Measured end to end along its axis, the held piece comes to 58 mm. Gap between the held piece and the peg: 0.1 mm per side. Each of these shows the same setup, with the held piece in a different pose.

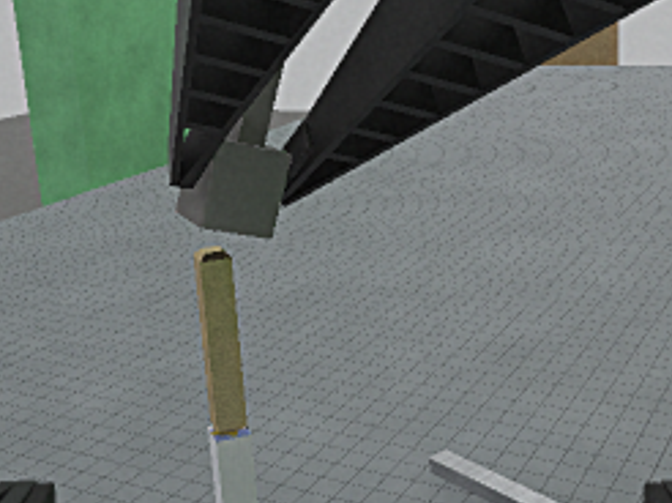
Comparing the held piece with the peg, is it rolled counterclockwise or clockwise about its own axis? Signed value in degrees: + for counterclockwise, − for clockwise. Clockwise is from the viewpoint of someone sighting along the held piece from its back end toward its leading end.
6.6

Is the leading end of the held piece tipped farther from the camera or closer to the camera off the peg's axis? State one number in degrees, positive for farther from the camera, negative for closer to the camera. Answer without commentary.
-6.1

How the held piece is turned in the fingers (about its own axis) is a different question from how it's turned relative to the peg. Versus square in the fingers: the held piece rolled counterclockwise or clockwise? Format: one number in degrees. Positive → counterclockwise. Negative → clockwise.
0.0
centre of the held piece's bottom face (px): (222, 225)
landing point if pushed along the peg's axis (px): (226, 257)
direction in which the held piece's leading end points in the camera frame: [-0.24, 0.96, 0.12]
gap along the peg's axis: 7 mm

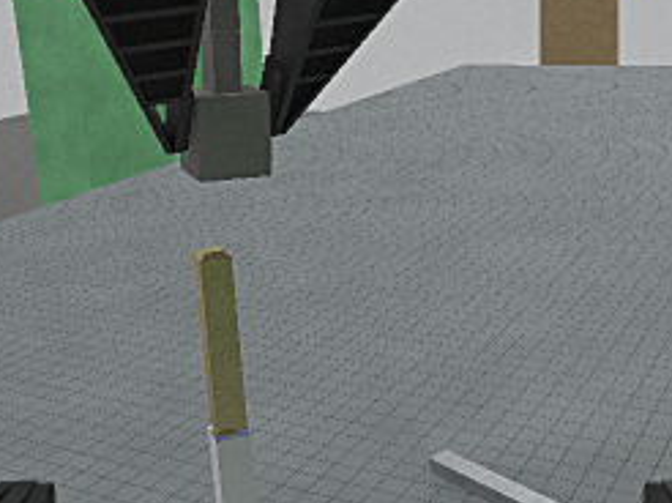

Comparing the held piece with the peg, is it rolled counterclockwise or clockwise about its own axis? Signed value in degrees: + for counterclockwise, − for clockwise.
2.6

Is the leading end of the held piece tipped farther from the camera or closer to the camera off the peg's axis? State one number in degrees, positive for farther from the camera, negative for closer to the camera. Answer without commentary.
-0.6

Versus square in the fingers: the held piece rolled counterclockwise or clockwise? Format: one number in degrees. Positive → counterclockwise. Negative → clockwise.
0.3
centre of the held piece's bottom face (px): (226, 172)
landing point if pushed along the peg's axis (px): (232, 237)
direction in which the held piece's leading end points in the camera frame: [0.01, 0.97, 0.25]
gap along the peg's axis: 16 mm

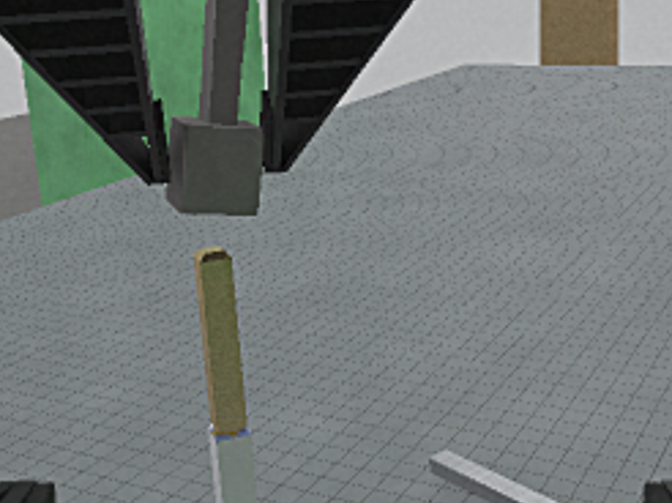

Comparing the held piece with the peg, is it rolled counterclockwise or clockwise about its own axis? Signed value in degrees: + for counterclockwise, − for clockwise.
0.4

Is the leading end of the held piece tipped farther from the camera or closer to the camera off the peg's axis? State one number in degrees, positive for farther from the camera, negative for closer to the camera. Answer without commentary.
-3.5

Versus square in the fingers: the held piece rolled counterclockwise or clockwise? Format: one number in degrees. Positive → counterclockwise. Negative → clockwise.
11.2
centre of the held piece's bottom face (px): (210, 207)
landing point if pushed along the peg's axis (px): (215, 253)
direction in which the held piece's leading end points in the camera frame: [-0.10, 0.98, 0.18]
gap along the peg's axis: 11 mm

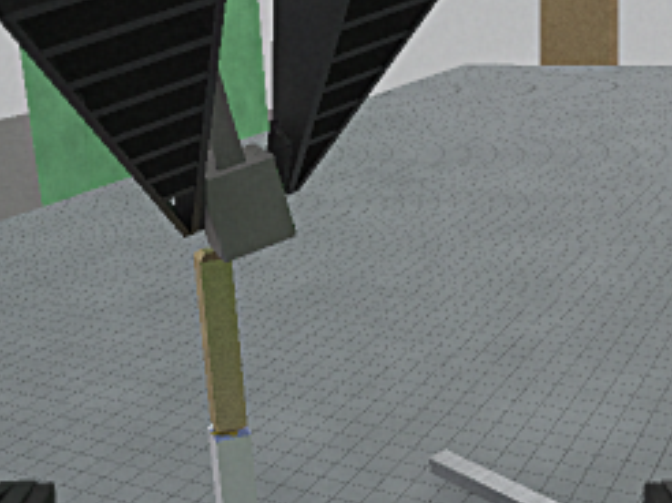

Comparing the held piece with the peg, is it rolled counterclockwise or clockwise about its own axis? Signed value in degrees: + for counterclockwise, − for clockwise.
-0.4

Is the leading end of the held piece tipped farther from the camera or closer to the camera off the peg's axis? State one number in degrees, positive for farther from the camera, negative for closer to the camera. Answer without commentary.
3.0

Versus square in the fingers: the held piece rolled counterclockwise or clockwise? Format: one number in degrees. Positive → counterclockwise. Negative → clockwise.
-7.0
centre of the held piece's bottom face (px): (251, 239)
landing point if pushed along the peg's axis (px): (252, 248)
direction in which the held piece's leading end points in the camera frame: [0.25, 0.91, 0.33]
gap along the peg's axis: 2 mm

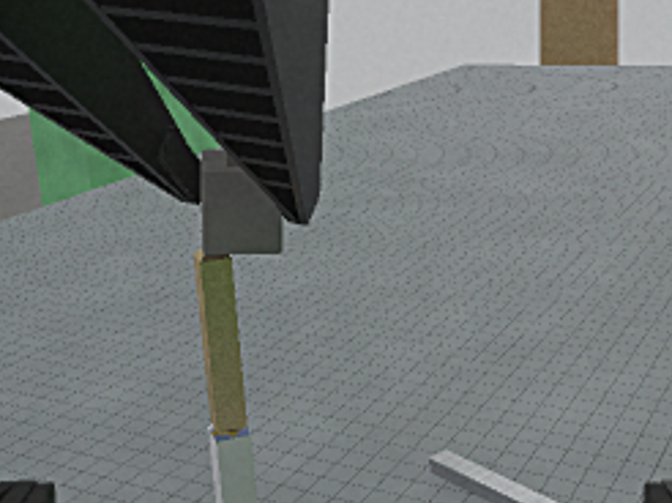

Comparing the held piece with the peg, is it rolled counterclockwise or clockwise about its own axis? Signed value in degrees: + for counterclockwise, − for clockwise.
-14.1

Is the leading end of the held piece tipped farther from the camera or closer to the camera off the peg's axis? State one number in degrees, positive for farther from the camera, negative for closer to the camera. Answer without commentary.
4.6

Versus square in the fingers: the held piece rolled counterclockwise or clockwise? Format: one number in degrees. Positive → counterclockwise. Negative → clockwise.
32.0
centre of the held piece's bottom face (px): (242, 240)
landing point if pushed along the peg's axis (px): (243, 250)
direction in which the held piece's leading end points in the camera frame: [-0.03, 0.94, 0.33]
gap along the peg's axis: 2 mm
